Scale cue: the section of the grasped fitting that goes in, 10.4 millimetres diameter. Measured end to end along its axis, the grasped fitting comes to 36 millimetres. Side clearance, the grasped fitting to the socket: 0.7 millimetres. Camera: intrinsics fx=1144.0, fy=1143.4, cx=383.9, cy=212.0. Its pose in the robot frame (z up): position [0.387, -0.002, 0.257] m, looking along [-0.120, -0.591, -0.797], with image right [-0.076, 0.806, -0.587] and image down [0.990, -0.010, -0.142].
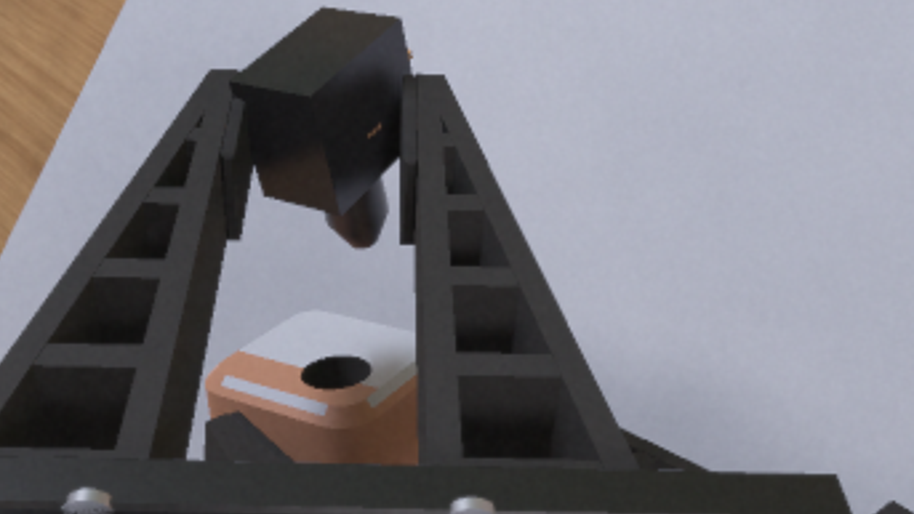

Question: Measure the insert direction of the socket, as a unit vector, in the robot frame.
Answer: [0.88, -0.15, -0.46]
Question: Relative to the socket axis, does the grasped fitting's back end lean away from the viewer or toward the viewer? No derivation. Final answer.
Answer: Toward
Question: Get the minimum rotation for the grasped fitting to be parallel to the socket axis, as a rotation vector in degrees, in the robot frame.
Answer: [0, -16, 4]
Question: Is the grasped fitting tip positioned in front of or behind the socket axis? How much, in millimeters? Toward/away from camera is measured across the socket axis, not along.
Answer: 4.9 mm behind
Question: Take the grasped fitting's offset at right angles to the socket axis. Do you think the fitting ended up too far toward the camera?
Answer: No
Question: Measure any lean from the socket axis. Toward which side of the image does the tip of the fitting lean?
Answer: Right
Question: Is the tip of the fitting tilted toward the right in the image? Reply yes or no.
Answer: yes
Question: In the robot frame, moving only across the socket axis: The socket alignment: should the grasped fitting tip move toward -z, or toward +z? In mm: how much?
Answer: 7.3 mm +z
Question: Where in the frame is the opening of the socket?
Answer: [336, 372]
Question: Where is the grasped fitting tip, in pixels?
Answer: [363, 239]
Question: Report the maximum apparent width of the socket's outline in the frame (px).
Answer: 72
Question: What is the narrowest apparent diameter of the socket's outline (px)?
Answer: 34
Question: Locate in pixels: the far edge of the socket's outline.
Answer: [334, 355]
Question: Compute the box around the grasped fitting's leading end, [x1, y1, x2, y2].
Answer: [348, 230, 378, 249]
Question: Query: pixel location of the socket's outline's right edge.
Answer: [371, 368]
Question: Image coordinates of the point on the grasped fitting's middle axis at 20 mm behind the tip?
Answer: [338, 137]
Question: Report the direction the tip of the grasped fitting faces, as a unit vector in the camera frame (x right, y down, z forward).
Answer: [0.18, 0.80, 0.58]
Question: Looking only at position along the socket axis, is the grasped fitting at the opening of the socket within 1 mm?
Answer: No
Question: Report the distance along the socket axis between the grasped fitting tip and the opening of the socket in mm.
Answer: 21.0 mm
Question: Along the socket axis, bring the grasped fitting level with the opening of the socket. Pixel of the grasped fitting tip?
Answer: [374, 354]
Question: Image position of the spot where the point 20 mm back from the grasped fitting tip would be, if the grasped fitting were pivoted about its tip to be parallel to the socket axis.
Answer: [352, 121]
